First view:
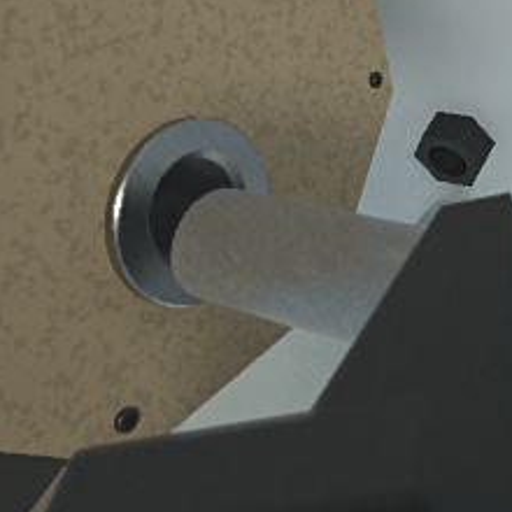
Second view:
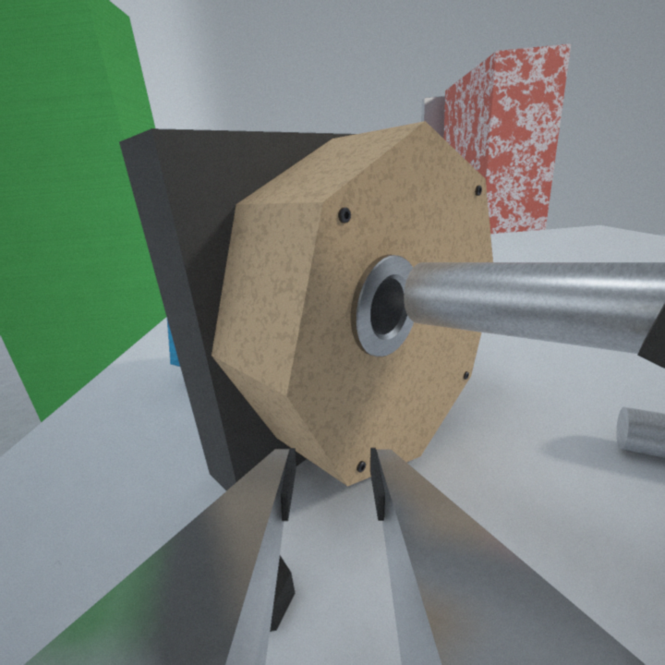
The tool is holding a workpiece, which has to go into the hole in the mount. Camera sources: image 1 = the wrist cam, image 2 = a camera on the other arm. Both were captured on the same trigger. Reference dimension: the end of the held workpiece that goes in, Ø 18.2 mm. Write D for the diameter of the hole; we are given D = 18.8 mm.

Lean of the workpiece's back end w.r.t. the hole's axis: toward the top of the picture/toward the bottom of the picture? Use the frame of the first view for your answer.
down

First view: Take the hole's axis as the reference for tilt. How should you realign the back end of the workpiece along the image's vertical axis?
Tilt it up

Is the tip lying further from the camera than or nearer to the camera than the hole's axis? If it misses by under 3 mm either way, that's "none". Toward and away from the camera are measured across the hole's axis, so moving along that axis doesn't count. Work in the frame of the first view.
nearer

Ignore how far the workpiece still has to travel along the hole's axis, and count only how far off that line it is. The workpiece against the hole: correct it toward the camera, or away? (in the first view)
away

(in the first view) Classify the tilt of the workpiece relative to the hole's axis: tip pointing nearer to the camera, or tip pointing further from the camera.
further
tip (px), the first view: [220, 242]
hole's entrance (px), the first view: [200, 210]
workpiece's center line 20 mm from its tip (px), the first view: [305, 264]
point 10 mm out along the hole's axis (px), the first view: [240, 214]
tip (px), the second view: [421, 293]
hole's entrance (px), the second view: [391, 307]
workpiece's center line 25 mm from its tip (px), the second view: [508, 299]
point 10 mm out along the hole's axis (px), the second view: [418, 313]
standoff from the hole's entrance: 10.9 mm
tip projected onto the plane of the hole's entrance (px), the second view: [391, 288]
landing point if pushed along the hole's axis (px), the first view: [175, 236]

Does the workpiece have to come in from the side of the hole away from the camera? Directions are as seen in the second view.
No

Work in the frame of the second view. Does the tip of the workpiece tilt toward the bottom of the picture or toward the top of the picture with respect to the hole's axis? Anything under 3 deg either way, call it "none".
down

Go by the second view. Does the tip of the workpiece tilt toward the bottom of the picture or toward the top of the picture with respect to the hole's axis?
down
